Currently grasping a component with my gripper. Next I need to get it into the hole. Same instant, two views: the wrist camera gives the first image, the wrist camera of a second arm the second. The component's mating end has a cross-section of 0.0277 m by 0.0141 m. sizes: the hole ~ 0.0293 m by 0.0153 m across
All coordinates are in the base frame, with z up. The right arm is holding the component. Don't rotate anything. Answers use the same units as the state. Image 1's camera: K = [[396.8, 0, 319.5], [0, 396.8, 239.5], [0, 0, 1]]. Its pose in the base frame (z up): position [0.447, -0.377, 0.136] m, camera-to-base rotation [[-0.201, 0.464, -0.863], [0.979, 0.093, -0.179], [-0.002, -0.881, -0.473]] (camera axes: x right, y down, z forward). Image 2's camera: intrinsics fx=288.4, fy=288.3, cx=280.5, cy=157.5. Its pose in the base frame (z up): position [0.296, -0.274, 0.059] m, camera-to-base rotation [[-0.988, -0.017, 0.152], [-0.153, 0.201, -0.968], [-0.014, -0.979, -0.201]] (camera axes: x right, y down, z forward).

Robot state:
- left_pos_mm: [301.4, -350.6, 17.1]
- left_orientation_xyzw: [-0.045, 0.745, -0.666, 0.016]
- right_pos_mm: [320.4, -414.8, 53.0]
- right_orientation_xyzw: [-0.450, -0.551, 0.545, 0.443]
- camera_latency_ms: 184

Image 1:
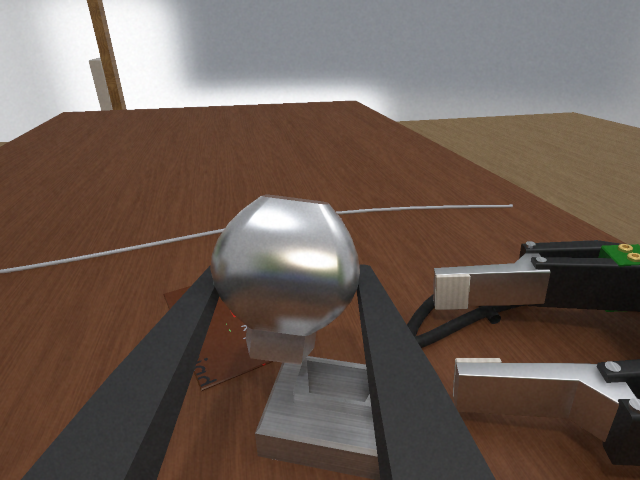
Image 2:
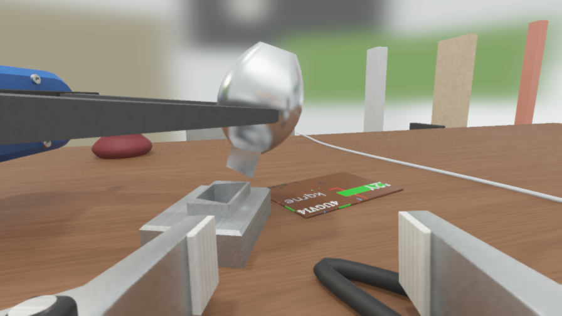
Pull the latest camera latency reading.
184 ms
